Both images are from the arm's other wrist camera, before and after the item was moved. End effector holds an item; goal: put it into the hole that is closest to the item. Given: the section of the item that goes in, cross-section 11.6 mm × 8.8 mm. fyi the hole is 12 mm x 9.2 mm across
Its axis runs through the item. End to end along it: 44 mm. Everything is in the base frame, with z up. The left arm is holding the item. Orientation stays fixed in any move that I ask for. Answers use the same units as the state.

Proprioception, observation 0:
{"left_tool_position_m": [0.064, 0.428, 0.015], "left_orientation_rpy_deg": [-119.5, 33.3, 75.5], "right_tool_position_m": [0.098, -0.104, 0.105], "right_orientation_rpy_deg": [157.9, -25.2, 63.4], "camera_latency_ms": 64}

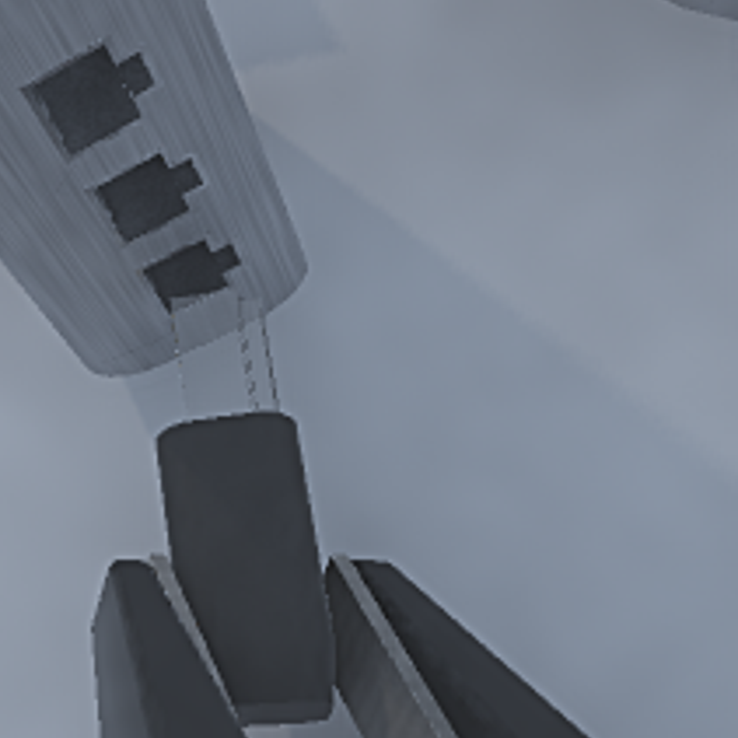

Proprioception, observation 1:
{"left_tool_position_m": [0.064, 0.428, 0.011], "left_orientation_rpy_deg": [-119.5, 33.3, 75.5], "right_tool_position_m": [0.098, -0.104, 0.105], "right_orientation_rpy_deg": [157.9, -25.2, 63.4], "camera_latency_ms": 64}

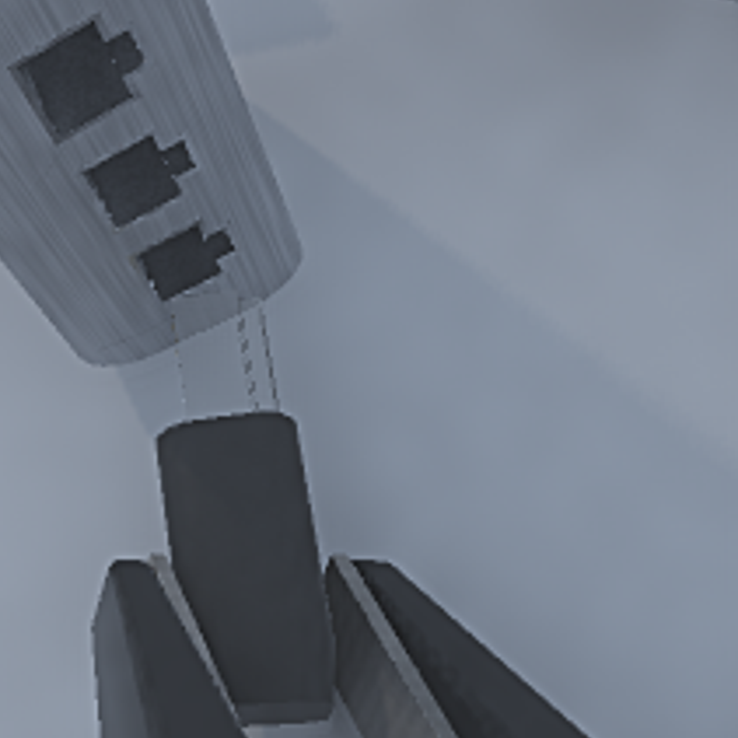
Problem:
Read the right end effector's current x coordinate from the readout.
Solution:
0.098 m
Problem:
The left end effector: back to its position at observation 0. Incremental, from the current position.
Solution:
[0.000, 0.000, 0.004]
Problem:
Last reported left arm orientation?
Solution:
[-119.5, 33.3, 75.5]
